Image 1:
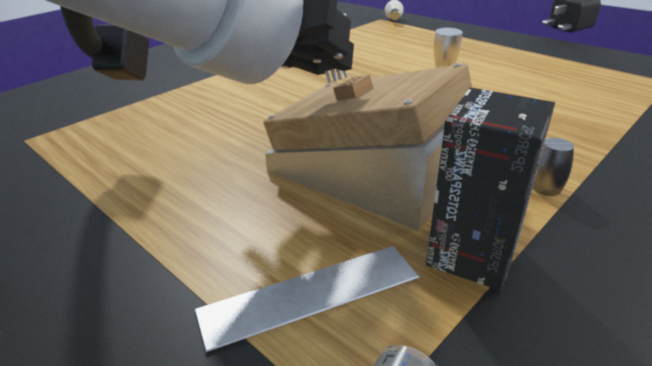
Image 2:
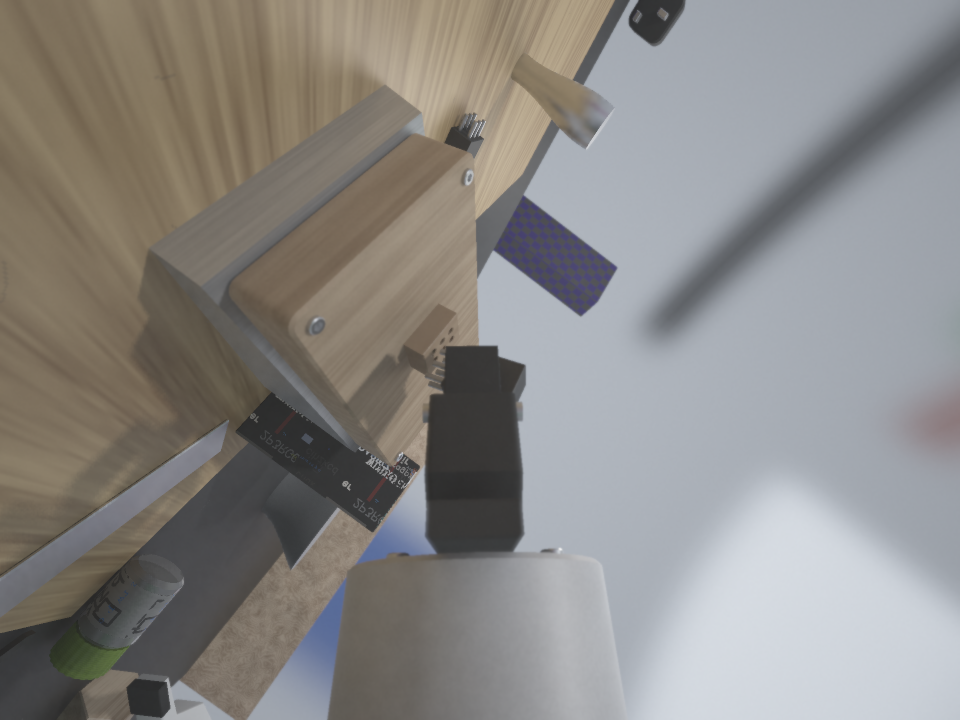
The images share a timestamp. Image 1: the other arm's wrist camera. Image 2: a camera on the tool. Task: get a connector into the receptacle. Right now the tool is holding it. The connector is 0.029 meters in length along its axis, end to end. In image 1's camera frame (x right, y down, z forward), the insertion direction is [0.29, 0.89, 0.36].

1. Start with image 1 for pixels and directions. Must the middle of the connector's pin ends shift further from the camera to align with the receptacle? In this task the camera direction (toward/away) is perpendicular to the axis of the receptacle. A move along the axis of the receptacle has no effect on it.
yes
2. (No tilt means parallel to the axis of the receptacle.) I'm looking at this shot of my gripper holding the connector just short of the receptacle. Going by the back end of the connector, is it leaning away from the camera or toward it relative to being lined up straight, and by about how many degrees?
Away from the camera, 11°
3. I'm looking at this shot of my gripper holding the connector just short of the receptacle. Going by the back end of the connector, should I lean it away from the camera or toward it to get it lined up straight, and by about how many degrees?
Toward the camera, 11°
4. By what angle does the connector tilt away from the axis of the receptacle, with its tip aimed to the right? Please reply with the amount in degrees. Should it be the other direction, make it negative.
0
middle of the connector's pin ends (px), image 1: [338, 80]
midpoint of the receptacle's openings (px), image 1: [351, 80]
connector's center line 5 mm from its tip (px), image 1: [335, 72]
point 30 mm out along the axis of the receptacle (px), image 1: [337, 32]
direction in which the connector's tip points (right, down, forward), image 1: [0.30, 0.94, 0.19]
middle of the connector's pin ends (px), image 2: [435, 367]
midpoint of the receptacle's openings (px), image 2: [443, 345]
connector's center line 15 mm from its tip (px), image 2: [475, 381]
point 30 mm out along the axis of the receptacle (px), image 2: [517, 386]
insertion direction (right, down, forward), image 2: [-0.84, -0.46, 0.28]
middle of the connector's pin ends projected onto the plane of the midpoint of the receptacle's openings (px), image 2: [426, 362]
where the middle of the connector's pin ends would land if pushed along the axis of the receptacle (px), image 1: [340, 86]
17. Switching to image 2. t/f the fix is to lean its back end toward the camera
false
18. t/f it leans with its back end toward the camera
true
